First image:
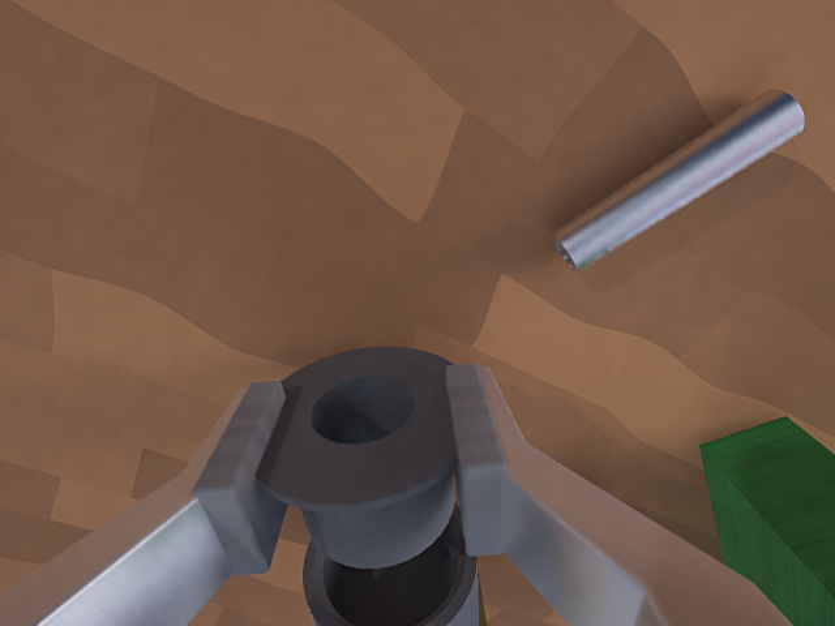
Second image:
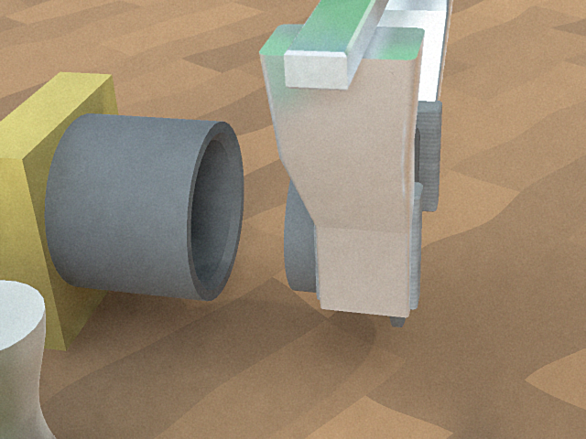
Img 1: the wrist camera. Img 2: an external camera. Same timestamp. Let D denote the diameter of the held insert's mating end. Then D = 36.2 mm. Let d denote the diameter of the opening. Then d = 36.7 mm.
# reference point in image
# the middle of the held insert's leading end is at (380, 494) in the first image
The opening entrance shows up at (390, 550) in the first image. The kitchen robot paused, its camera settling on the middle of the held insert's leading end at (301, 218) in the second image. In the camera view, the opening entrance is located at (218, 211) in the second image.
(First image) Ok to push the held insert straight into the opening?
Yes. It's lined up and straight, so guide it straight in.
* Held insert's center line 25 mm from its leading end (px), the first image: (365, 415)
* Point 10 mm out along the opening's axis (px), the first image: (385, 526)
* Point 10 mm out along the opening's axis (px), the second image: (255, 214)
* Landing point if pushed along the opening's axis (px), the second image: (217, 211)
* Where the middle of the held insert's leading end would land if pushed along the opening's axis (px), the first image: (390, 550)
